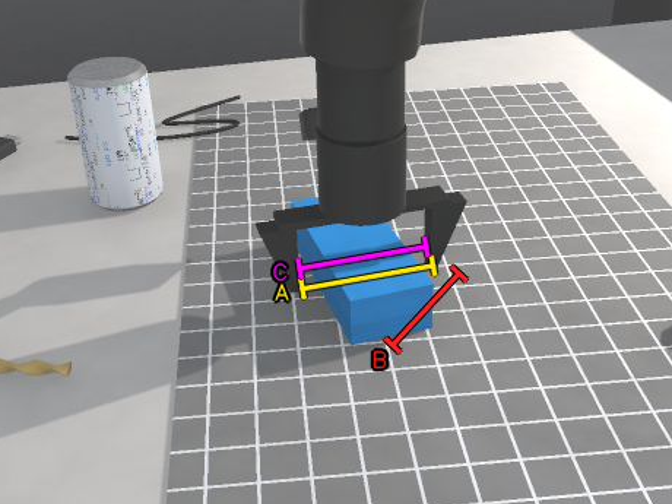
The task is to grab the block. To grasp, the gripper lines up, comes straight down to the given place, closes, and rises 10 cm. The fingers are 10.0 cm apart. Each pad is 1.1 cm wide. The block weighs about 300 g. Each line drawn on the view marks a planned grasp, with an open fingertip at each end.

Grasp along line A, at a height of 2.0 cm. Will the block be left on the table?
No
